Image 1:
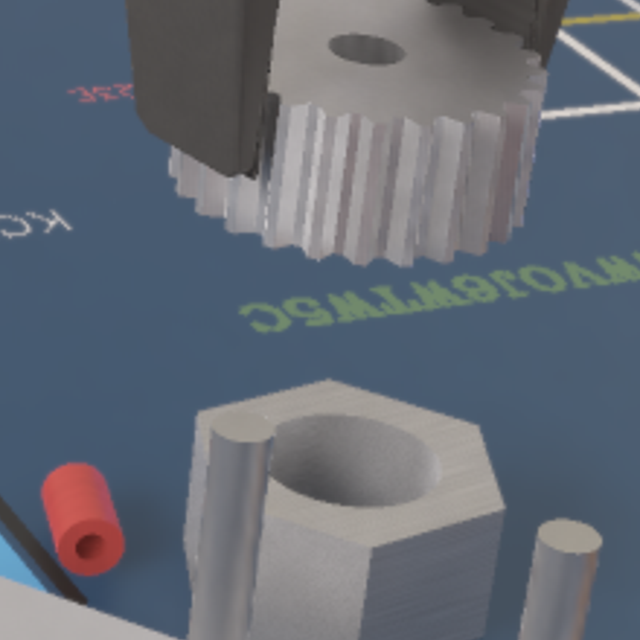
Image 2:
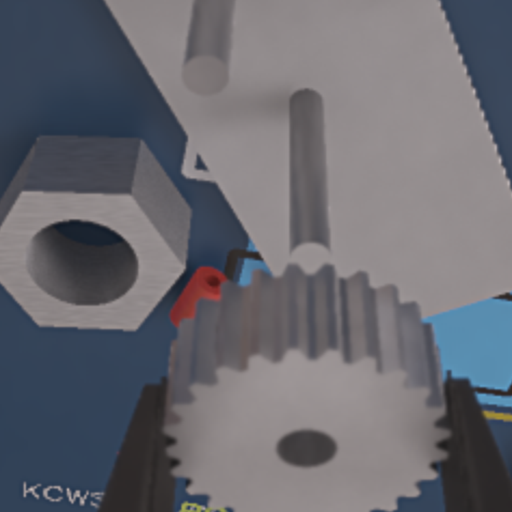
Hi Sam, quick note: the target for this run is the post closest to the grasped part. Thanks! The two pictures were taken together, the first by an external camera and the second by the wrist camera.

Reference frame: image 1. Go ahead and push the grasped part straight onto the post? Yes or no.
No. Move the grasped part 7.9 mm to the left and 6.1 mm further from the camera. Then slide it straight on.
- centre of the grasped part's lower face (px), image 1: (348, 185)
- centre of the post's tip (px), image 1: (243, 426)
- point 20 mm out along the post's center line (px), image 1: (262, 265)
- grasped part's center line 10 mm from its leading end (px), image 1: (360, 96)
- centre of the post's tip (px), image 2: (310, 258)
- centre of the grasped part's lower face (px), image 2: (304, 363)
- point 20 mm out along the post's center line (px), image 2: (312, 344)
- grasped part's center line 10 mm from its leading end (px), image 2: (306, 418)
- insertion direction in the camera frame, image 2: [-0.01, -0.72, 0.69]
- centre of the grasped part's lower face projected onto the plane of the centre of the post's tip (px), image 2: (301, 213)
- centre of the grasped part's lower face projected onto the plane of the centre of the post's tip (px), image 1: (311, 462)
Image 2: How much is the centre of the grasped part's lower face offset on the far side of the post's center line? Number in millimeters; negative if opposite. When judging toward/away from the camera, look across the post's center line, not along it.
-9.9
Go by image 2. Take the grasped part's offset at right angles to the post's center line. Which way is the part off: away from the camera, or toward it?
toward
